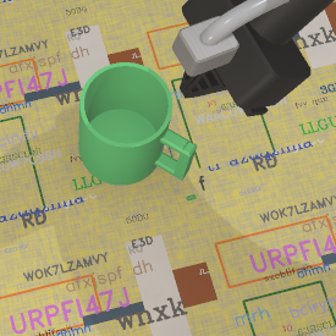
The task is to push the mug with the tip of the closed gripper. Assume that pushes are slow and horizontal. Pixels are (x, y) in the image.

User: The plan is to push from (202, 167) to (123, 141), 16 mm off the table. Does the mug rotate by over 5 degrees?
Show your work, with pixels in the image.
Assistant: In the image, it goes mostly left.
The center of mass is at (128, 132). Projected to the push's height, it's at (127, 142).
The push's line passes through the center of mass.
Pushing left, through the center of mass, slides it with almost no turn.
Answer: No.
